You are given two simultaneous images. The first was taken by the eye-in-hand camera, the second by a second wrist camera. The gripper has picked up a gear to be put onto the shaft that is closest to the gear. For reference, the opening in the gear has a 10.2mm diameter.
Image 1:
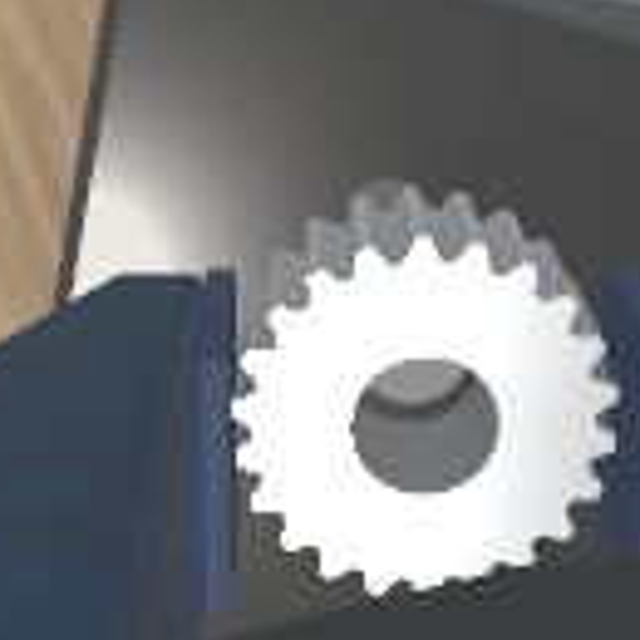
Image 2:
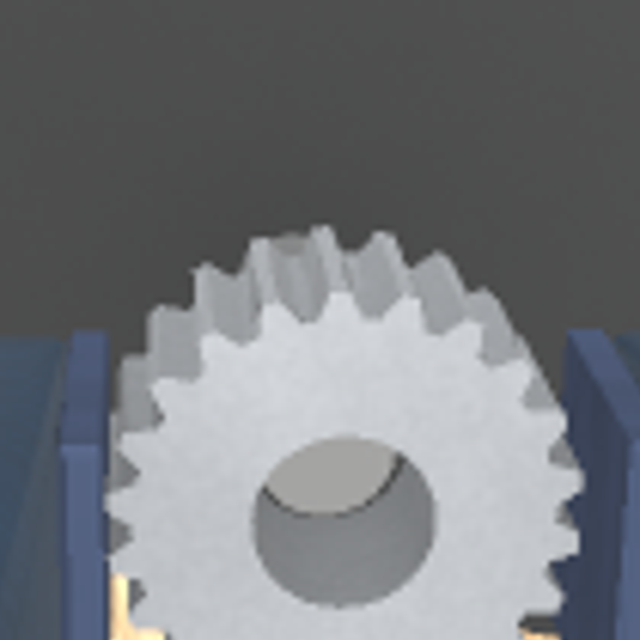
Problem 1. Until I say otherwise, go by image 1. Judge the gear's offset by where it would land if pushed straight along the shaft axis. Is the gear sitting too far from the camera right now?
Yes
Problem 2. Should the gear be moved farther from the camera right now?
No
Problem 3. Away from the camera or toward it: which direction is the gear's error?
Away from the camera.
